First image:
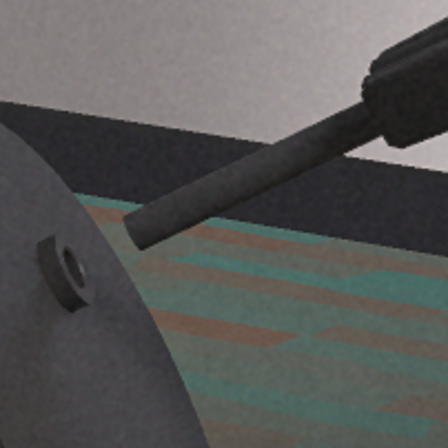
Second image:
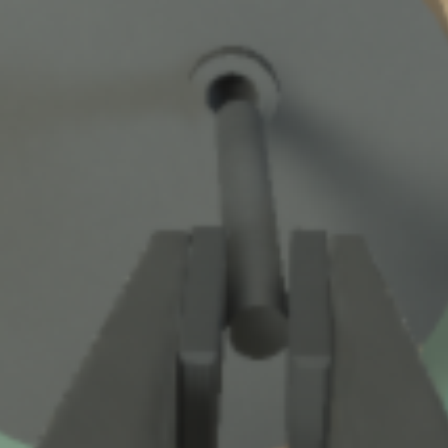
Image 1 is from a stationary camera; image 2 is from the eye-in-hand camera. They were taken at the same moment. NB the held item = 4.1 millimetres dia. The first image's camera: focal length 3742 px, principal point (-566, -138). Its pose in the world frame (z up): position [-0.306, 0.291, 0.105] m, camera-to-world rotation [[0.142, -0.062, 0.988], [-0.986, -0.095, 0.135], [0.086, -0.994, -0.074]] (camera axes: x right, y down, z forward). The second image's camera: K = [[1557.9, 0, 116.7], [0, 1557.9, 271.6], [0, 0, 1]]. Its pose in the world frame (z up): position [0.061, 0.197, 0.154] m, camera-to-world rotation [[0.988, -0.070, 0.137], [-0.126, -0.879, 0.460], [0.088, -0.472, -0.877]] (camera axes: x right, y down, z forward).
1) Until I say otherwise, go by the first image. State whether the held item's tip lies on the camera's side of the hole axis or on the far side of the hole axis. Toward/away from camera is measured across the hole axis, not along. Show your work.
The first image: leading end at (132, 233), hole at (75, 267)
The second image: leading end at (239, 122), hole at (232, 98)
Let g be the gap along the axis, d the offset away from the first image's camera, and s the offset downward in the first image
s ≈ -0.8 mm
In the first image it looks 7.0 mm out along the axis: 0.95 g + 0.3 d = 7.0
In the second image it looks 0.8 mm across the axis (right is positive): 0.99 d - 0.13 s = 0.8
Solving: g = 7.1 mm, d = 0.7 mm
Answer: far side
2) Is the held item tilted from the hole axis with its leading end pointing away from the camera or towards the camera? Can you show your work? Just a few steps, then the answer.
If it were straight, the held item would be seen about 74° from end-on
It's seen about 77° from end-on
Its back end leans 77 - 74 = 3° away from the camera, so its leading end points towards the camera
Answer: towards
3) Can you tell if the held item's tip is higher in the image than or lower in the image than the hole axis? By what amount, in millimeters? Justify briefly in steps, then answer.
Leading end at (132, 233), hole at (75, 267)
Gap along the axis ≈ 7.1 mm
Pushed straight in, it lands at (73, 260)
Its miss has a component of 7.4 px up in the image
Scale that way ≈ 9.6 px/mm
Offset = 7.4 / 9.6 = 0.8 mm
Answer: 0.8 mm higher
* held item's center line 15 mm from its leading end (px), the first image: (260, 171)
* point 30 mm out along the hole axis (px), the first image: (330, 150)
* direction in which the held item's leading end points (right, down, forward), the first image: [-0.82, 0.46, 0.34]
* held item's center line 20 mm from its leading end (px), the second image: (249, 225)
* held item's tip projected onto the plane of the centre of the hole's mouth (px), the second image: (241, 91)
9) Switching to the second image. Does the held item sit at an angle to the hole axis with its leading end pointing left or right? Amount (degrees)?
4° left
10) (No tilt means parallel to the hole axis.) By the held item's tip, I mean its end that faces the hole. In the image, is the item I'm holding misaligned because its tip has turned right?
No
